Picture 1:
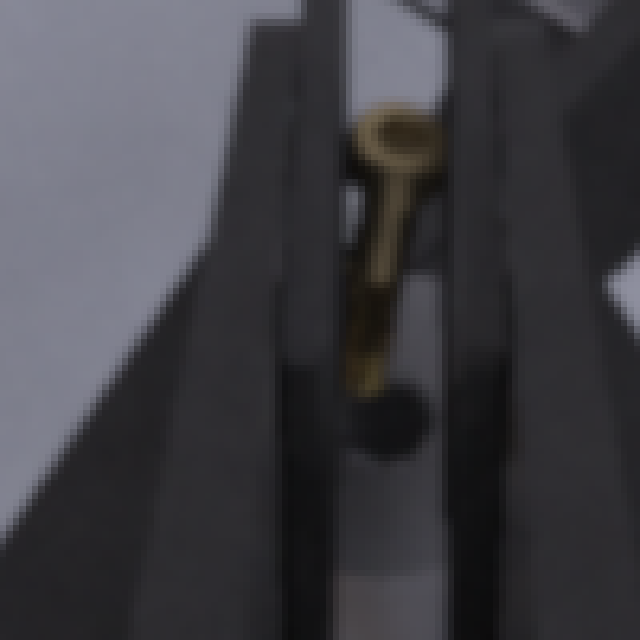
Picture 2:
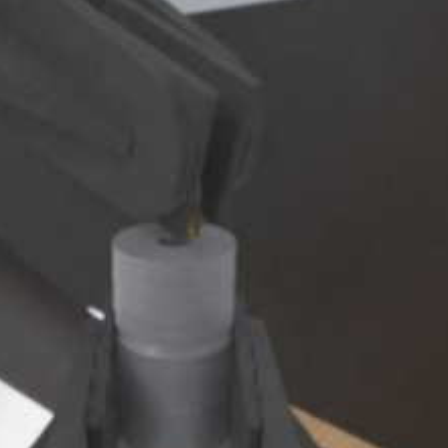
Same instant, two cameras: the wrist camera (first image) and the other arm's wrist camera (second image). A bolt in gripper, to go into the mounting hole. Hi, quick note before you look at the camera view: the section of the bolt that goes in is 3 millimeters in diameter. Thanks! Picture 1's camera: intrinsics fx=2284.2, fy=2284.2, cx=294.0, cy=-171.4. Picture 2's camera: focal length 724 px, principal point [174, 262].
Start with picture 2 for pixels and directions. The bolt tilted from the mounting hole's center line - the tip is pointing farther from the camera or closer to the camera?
farther

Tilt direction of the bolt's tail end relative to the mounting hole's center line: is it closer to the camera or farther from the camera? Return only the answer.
closer

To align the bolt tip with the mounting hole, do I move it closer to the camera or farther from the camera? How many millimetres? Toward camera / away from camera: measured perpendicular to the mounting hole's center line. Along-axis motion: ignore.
0 mm

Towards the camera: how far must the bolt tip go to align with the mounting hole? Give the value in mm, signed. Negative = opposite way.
0

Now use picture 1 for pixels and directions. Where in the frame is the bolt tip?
[357, 373]

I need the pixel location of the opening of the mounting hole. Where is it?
[385, 418]

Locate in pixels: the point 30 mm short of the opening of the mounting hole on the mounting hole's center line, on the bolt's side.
[323, 64]

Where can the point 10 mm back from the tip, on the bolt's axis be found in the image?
[381, 243]

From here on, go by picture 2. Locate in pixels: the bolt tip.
[191, 233]

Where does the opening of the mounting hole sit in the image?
[174, 240]

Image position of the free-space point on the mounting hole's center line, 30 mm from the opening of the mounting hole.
[174, 1]

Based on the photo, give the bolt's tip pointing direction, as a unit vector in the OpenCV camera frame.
[0.05, 0.81, 0.58]

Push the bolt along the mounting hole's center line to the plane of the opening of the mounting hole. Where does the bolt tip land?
[191, 241]

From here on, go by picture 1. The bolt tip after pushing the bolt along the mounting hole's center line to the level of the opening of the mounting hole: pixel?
[359, 384]
